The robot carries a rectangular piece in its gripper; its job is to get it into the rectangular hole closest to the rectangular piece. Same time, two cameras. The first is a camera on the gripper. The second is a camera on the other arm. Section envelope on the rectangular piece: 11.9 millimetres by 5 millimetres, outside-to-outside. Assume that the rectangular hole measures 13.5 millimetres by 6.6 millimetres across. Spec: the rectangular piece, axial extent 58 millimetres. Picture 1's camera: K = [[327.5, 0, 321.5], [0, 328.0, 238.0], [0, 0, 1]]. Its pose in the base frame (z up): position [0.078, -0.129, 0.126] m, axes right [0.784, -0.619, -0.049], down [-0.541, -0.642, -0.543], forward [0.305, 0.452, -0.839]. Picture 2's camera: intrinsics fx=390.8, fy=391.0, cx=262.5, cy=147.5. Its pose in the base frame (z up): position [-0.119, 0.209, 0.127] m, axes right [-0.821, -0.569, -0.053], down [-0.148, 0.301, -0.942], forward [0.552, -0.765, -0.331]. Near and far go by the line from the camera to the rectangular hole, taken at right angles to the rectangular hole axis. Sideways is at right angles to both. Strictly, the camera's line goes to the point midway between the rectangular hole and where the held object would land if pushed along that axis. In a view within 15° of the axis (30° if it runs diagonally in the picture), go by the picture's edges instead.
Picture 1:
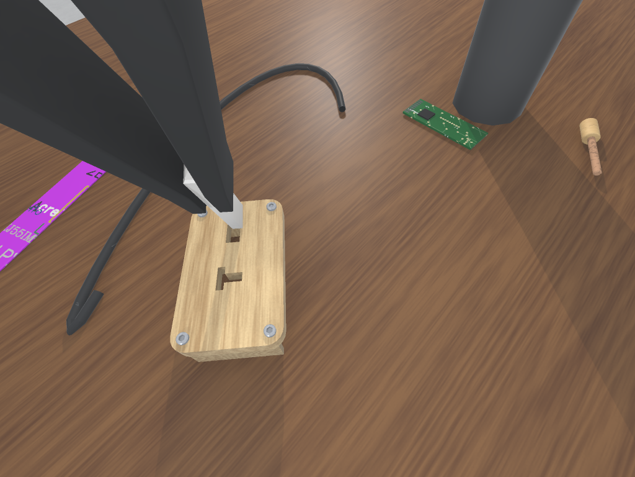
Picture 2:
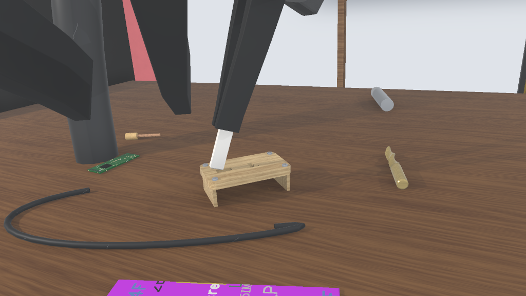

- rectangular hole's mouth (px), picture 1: (233, 230)
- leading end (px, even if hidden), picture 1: (238, 217)
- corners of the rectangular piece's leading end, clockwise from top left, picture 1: (234, 207), (241, 207), (241, 227), (234, 227)
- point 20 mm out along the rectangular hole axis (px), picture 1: (220, 204)
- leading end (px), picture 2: (216, 168)
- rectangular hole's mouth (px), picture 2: (224, 170)
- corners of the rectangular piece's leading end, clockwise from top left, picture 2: (210, 167), (221, 168), (221, 170), (210, 168)
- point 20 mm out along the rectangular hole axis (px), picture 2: (222, 148)
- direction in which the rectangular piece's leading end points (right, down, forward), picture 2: [-0.26, 0.94, 0.19]
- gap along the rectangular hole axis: 2 mm
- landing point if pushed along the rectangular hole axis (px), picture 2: (216, 170)
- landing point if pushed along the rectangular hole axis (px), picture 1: (239, 219)
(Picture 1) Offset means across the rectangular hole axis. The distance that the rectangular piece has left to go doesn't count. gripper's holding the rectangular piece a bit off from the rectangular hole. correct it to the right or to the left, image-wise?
to the left
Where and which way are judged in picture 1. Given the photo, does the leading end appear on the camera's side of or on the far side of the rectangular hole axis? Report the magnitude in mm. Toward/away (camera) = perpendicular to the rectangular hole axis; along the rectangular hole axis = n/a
5 mm to the far side
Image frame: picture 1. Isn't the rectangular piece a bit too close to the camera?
No
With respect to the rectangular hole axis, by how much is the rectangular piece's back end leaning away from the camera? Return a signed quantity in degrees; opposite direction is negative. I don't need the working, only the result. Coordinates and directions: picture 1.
-19
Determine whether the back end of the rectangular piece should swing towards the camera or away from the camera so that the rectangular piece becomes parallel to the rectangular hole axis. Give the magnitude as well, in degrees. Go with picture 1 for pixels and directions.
19° away
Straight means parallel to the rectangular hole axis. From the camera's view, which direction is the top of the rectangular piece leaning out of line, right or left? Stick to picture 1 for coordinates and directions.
Left
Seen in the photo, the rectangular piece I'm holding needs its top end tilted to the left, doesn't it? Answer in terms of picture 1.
No
